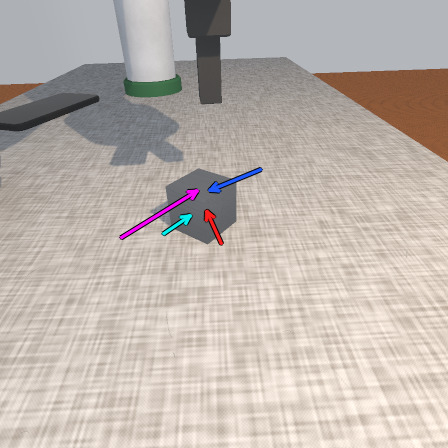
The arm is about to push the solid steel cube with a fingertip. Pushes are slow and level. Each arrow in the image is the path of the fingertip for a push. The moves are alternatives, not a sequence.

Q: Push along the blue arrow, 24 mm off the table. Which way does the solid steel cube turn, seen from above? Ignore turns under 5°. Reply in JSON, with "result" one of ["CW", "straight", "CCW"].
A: {"result": "CW"}

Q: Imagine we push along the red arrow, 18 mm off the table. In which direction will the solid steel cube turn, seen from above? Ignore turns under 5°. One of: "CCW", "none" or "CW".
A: CW
